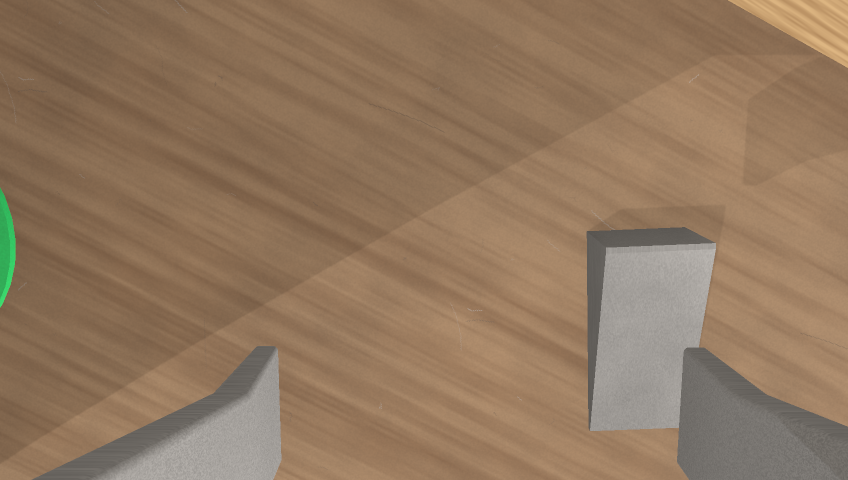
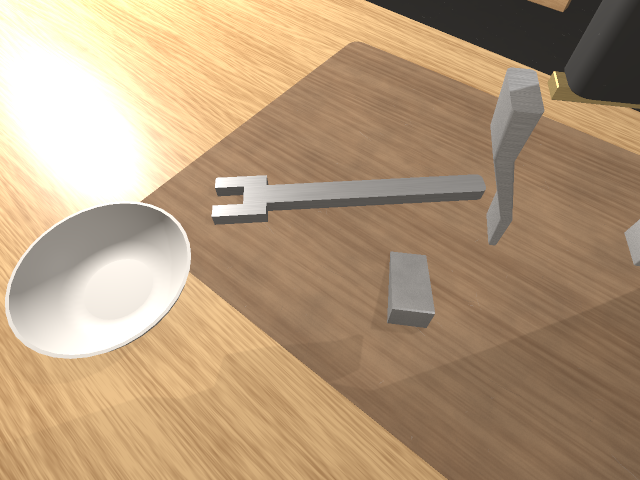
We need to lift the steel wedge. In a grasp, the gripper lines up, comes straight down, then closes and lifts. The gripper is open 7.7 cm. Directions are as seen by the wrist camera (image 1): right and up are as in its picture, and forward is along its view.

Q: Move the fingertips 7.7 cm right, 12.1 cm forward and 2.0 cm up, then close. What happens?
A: It's held firmly, and lifts cleanly.
